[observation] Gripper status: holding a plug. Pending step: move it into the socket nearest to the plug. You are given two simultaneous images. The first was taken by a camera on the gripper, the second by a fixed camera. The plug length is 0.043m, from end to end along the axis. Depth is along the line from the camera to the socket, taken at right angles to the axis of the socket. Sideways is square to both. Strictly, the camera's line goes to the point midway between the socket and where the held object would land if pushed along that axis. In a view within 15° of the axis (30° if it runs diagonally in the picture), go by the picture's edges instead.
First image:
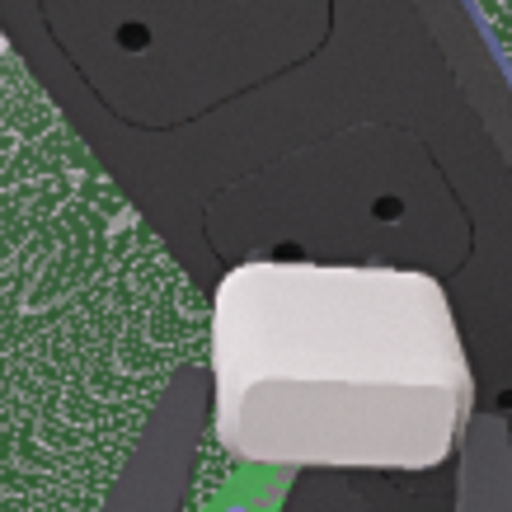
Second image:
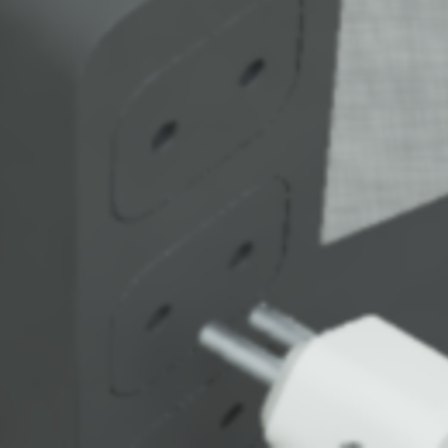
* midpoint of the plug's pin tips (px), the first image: (318, 262)
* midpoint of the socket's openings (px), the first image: (338, 232)
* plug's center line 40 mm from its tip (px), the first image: (345, 409)
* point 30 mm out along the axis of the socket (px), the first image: (323, 345)
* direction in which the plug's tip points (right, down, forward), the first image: [-0.12, -0.56, 0.82]
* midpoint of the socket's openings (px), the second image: (200, 287)
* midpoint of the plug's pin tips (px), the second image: (230, 322)
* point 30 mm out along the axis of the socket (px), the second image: (328, 400)
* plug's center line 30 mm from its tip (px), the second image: (383, 415)
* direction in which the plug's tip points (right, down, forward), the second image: [-0.81, -0.38, 0.44]
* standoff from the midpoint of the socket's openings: 9 mm
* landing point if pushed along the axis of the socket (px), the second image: (192, 288)
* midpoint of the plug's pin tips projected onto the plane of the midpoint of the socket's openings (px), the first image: (323, 231)
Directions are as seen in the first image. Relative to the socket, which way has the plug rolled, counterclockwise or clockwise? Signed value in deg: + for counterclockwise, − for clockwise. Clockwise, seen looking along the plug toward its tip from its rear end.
-38
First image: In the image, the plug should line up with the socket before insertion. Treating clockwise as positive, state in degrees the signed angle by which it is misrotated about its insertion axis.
+38°
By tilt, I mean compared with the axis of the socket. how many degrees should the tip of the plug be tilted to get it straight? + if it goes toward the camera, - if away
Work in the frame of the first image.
+7°
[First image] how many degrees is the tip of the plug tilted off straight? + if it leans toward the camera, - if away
-7°
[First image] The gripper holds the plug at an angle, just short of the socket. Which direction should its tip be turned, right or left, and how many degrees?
Right, 9 degrees
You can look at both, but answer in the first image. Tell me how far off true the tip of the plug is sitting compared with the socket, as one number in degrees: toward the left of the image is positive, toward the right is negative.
9°
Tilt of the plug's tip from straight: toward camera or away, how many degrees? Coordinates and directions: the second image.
Toward, 6°
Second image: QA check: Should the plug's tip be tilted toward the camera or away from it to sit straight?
The tip should be tilted 6° away from the camera.
